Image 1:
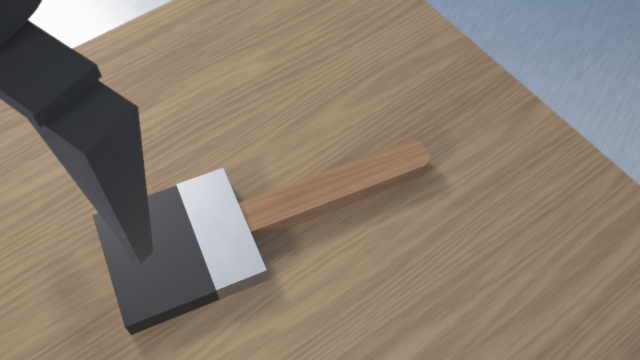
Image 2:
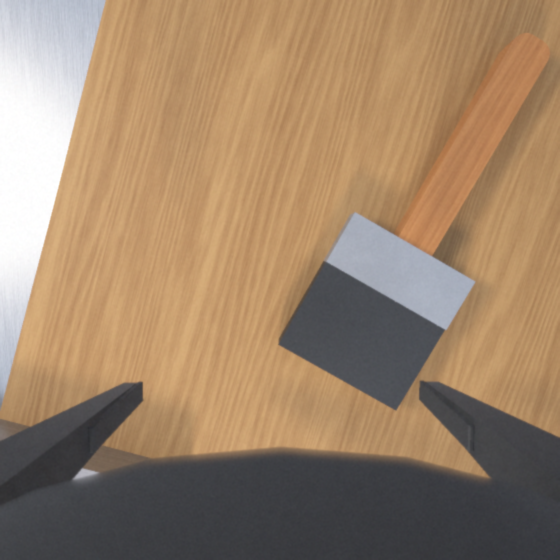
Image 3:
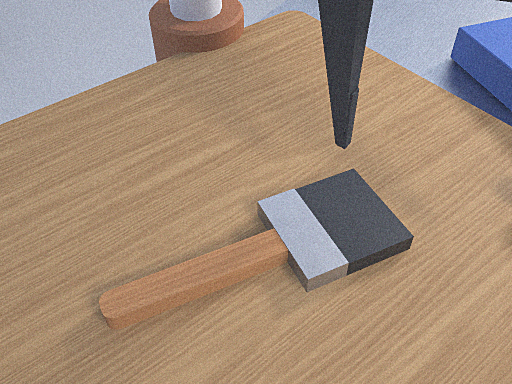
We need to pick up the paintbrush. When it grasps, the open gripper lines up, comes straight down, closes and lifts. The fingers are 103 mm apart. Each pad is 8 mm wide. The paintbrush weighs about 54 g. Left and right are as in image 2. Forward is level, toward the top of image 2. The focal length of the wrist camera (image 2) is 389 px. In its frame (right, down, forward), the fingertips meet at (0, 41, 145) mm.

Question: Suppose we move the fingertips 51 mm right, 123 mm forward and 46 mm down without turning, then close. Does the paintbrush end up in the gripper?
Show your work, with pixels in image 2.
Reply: Open fingertips: (280, 101) and (499, 100)
Their height above the table: 4 mm
Way in: a finger hits the paintbrush at (509, 101).
Answer: No.

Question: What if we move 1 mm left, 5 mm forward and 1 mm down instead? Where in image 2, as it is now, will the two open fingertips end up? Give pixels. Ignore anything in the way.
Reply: (141, 376) and (416, 375)

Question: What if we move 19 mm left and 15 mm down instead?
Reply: (111, 378) and (360, 377)

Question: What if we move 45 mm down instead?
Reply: (175, 358) and (386, 357)

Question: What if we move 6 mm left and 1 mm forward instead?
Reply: (127, 387) and (403, 386)
